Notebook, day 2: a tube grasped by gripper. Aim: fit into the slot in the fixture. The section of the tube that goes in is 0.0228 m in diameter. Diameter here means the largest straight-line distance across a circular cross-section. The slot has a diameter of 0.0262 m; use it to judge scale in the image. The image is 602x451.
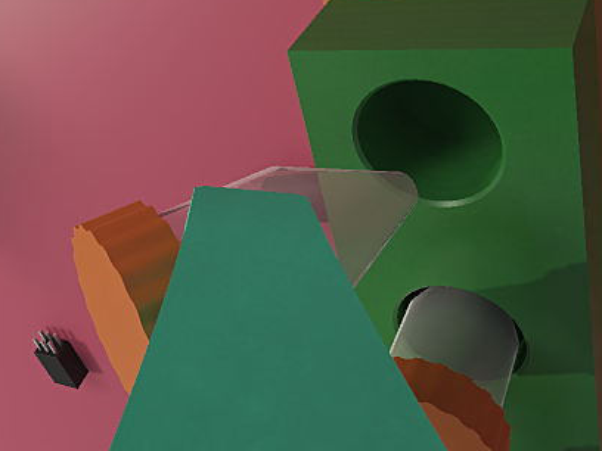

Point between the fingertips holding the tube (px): (231, 237)
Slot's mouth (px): (425, 145)
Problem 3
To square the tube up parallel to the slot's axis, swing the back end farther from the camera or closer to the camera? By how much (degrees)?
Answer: Closer, 8°
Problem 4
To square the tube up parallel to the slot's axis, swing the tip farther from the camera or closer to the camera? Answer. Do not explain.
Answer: Farther
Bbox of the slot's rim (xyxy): [355, 82, 501, 203]
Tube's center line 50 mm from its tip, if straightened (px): (277, 447)
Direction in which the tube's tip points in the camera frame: [0.86, -0.32, 0.39]
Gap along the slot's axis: 19 mm
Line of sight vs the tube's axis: 57°
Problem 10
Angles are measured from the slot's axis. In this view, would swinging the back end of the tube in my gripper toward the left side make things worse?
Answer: Yes
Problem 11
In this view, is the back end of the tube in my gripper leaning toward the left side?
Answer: Yes
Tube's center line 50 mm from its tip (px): (120, 321)
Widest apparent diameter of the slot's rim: 151 px
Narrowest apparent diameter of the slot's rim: 114 px
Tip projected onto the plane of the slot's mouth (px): (437, 123)
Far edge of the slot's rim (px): (401, 193)
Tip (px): (405, 188)
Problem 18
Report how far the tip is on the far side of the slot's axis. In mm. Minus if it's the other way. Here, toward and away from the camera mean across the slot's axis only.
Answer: -5
